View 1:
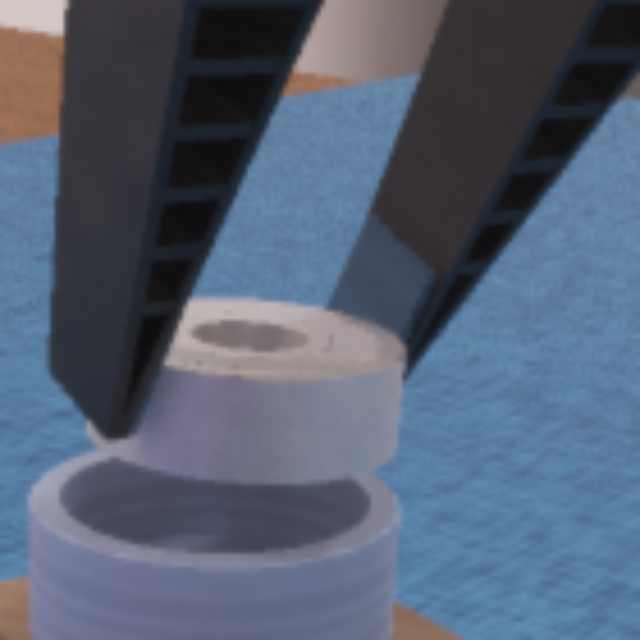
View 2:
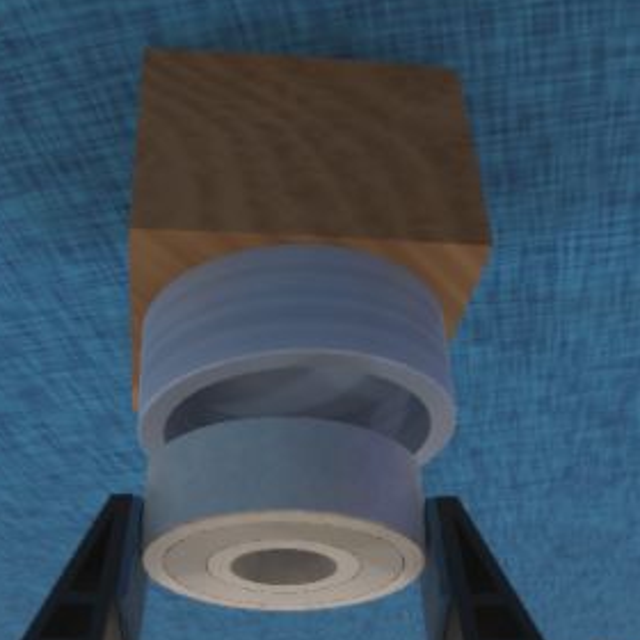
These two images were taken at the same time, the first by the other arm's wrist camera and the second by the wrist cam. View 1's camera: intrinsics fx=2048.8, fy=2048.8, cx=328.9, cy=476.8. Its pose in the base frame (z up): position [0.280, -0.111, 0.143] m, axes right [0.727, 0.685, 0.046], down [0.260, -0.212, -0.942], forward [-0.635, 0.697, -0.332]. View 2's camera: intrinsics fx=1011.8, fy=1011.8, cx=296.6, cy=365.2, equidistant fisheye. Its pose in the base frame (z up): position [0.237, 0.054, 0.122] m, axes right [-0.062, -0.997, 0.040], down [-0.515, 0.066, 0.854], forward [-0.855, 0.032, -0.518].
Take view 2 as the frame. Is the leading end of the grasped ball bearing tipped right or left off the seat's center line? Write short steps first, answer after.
Leading end at (284, 482)
10 mm back along its center line: (283, 548)
If it were straight, that would be at (286, 548)
The difference has a component of 2.8 px left
At about 7.31 px/mm, that's 2.8 / 7.31 = 0.4 mm
Its rear end leans asin(0.4 / 10) = 2° that way, so its leading end points right
Answer: right
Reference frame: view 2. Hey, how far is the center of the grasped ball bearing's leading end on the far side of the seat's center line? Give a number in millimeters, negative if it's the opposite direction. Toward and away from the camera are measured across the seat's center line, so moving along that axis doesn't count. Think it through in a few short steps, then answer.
View 2: leading end at (284, 482), seat at (297, 436)
View 1: leading end at (242, 434), seat at (215, 496)
Let g be the gap along the axis, d the offset away from view 2's camera, and s the offset to the right in view 2
s ≈ -2.2 mm
In view 2 it looks 6.4 mm out along the axis: 0.89 g + 0.46 d = 6.4
In view 1 it looks 3.1 mm across the axis (right is positive): -0.66 d - 0.75 s = 3.1
Solving: g = 8.3 mm, d = -2.2 mm
Answer: -2.2
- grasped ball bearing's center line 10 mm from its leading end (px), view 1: (247, 357)
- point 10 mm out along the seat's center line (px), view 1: (217, 421)
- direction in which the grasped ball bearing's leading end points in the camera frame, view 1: [-0.08, 0.95, 0.31]
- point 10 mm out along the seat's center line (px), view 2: (300, 498)
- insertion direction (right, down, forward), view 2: [-0.04, -0.85, 0.52]
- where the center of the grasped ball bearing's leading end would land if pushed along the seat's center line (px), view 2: (282, 429)
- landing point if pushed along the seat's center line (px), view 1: (240, 497)
